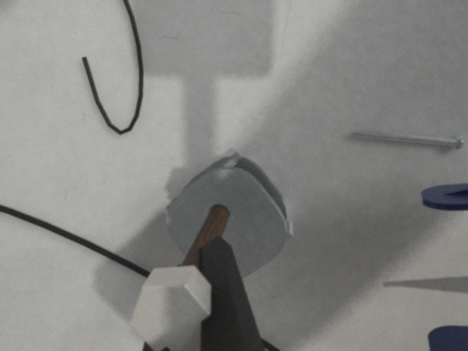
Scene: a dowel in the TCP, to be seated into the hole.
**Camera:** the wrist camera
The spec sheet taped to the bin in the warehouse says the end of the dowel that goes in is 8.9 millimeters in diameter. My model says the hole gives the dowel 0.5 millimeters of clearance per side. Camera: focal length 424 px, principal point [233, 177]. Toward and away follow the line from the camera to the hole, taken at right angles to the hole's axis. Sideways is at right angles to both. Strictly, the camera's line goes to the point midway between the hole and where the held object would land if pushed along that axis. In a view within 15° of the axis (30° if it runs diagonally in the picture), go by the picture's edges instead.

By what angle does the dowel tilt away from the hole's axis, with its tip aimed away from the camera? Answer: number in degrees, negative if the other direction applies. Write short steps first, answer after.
If it were straight, the dowel would be seen about 23° from end-on
It's seen about 23° from end-on
Its back end leans 23 - 23 = 0°
Final answer: 0
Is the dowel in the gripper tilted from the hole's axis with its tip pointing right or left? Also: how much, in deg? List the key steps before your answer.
Tip at [218, 216]
50 mm back along its center line: [193, 272]
If it were straight, that would be at [193, 272]
The difference has a component of 0.2 px left
At about 3.12 px/mm, that's 0.2 / 3.12 = 0.1 mm
Its back end leans asin(0.1 / 50) = 0° that way
Final answer: 0 deg
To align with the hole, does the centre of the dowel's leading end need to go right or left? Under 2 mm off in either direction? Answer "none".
none
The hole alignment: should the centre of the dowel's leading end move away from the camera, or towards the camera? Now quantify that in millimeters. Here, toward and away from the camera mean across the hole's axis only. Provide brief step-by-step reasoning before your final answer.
Tip at [218, 216], hole at [218, 215]
Gap along the axis ≈ 15.8 mm
Pushed straight in, it lands at [224, 205]
Its miss has a component of 11.3 px towards the camera
Scale that way ≈ 1.98 px/mm
Offset = 11.3 / 1.98 = 5.7 mm
Final answer: 5.7 mm away
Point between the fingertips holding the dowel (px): [195, 260]
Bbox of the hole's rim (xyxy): [208, 205, 229, 224]
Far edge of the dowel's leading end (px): [214, 225]
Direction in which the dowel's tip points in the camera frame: [0.13, -0.26, 0.96]
